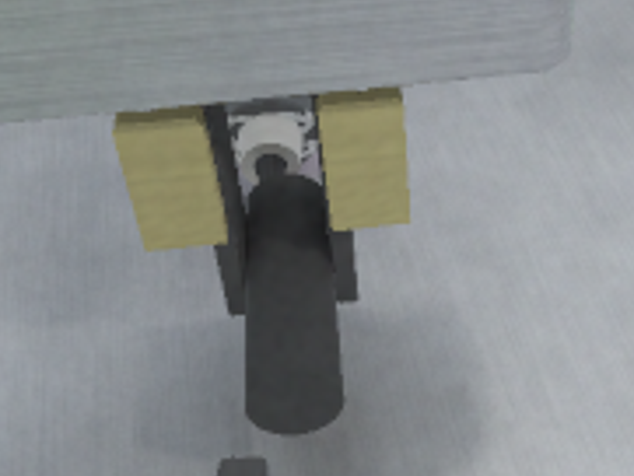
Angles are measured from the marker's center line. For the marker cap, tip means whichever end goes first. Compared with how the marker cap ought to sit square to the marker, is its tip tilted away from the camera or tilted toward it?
Away from the camera
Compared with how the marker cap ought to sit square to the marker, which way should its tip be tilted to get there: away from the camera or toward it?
Toward it
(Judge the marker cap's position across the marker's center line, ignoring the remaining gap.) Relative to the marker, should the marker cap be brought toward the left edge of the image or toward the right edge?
It should be brought toward the left edge.
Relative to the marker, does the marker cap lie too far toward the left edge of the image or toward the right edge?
It lies too far toward the right edge.
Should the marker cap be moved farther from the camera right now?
Yes
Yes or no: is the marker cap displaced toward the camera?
Yes
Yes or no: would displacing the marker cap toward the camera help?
No
